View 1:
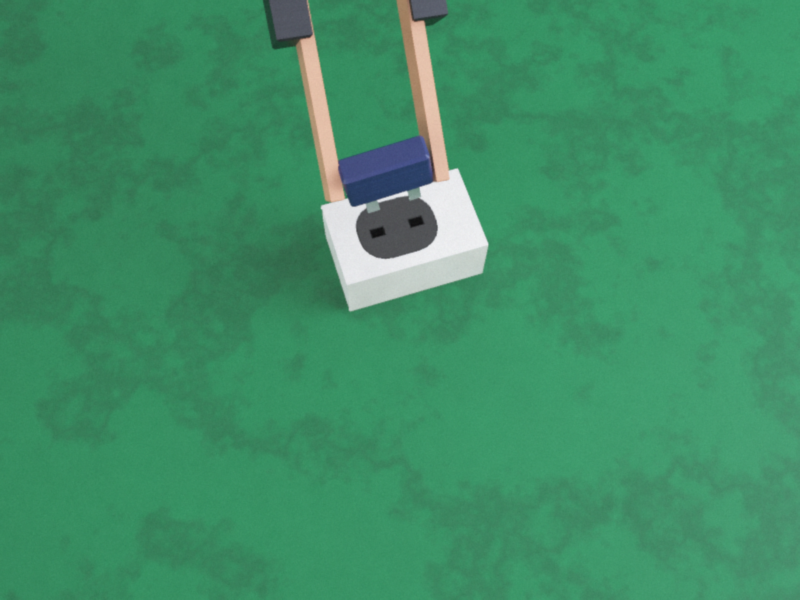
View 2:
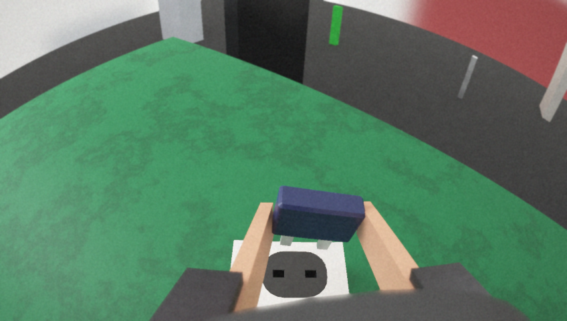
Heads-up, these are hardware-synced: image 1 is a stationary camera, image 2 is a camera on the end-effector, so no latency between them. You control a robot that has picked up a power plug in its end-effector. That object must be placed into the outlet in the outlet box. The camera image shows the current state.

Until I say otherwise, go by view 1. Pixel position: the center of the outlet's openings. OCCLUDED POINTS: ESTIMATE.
(396, 226)

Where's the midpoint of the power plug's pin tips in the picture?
(394, 202)

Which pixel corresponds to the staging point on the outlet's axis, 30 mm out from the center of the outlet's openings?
(396, 199)

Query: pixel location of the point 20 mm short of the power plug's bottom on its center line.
(388, 182)

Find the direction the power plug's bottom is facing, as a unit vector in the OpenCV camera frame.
[0.12, 0.37, 0.92]

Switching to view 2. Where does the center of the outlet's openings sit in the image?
(294, 273)

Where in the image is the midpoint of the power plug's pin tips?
(303, 245)

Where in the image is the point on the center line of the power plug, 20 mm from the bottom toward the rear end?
(311, 227)

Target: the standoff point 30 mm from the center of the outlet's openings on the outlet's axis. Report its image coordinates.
(298, 253)

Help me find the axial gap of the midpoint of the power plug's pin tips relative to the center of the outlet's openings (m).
0.034

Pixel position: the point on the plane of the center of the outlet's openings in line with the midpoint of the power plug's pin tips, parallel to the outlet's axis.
(298, 269)

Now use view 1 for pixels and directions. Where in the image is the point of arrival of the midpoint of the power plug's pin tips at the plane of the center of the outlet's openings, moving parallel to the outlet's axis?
(394, 233)

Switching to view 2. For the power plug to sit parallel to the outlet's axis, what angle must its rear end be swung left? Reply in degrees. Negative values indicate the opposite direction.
+7

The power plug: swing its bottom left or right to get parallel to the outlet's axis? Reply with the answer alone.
right

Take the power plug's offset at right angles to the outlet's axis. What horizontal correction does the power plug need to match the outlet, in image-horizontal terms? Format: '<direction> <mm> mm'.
left 2 mm

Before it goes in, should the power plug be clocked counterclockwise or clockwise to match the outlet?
counterclockwise

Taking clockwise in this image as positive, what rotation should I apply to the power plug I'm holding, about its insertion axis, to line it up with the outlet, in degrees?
-2°

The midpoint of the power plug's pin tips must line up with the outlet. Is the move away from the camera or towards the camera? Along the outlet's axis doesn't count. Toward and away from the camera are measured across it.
towards

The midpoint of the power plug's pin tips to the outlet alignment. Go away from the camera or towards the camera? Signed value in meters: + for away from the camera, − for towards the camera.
-0.004
